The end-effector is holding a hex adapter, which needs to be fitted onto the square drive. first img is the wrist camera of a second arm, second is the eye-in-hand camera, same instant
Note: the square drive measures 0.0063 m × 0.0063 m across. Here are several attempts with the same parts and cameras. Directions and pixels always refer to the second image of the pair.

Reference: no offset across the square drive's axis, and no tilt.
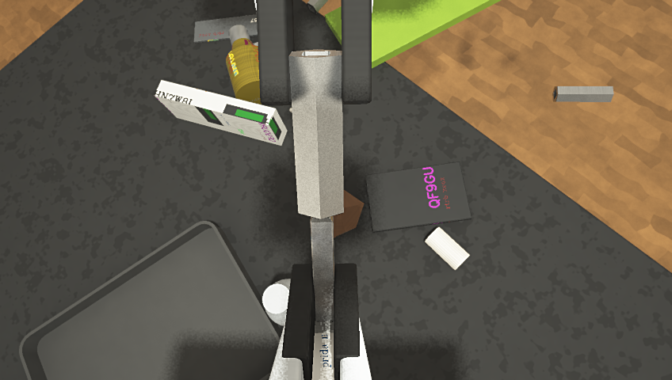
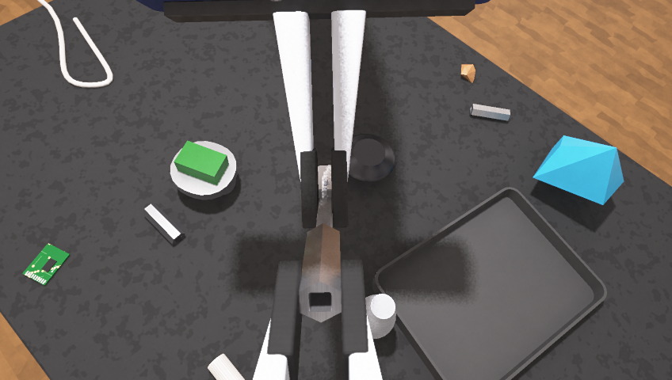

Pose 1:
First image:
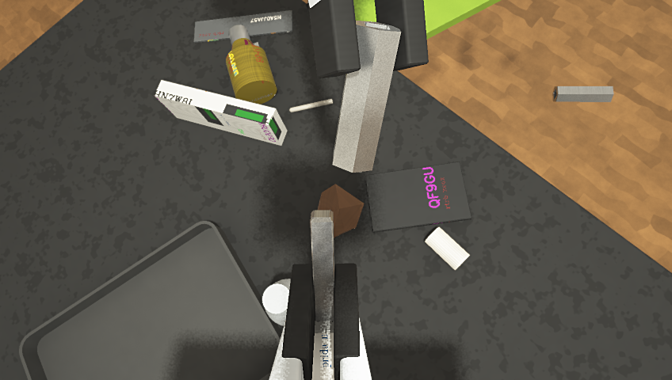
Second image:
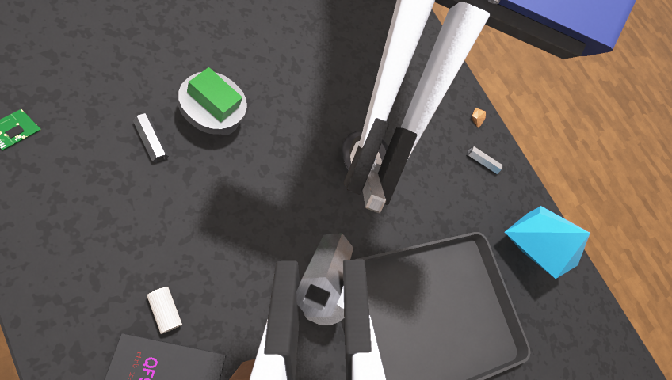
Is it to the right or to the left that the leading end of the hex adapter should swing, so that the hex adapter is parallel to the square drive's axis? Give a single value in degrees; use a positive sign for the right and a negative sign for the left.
-7

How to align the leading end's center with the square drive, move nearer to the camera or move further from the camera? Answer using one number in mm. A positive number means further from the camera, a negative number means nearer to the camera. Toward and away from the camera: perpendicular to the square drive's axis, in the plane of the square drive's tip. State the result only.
-13.7
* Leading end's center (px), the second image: (335, 249)

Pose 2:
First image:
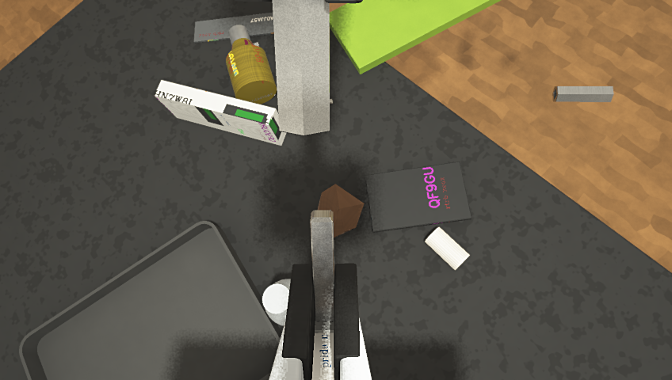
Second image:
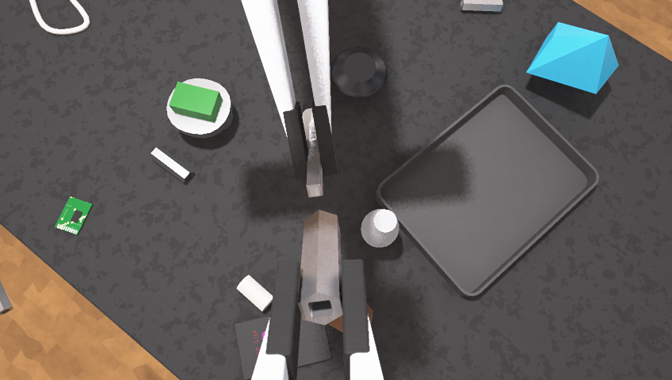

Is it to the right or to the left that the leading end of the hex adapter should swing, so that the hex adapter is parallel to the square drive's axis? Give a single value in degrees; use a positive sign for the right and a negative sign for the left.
-1

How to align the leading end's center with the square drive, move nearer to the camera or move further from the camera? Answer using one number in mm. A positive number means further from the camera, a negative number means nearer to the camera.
+2.2
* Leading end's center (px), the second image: (322, 224)

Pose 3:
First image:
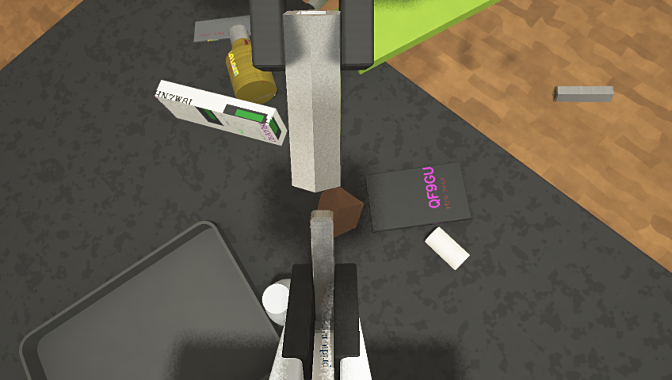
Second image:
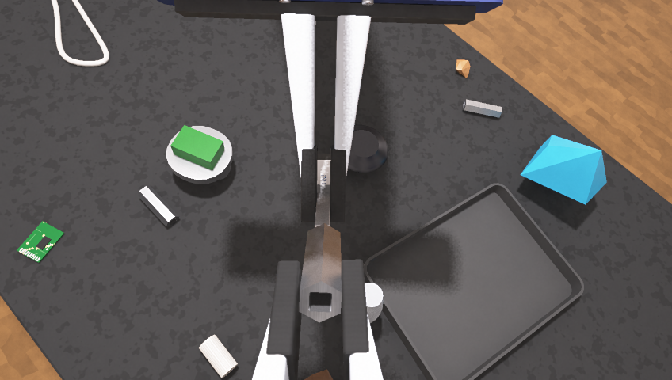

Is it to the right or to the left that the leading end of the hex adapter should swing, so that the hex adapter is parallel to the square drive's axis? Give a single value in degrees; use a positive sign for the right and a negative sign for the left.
-1

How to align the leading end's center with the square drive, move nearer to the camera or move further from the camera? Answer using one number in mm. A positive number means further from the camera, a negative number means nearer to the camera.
+2.9
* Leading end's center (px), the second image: (323, 239)

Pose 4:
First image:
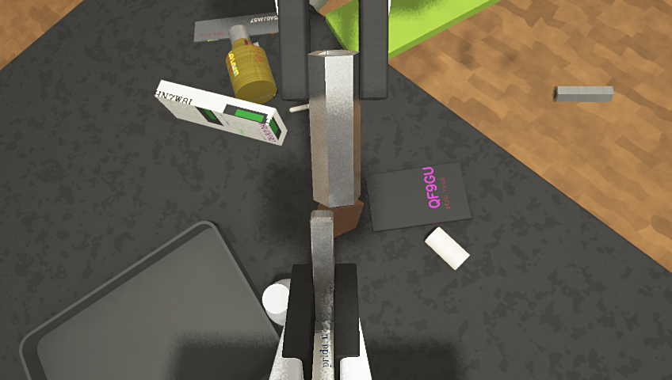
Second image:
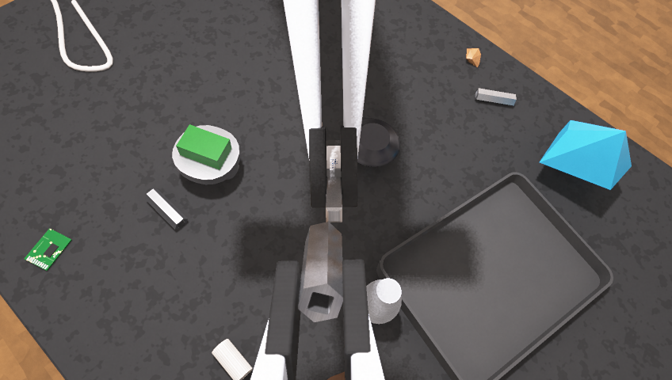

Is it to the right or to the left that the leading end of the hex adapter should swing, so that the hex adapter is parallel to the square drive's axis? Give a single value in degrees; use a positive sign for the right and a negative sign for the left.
0

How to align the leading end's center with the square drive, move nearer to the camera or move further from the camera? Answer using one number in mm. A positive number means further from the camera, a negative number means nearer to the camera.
-8.9
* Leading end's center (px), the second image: (323, 237)
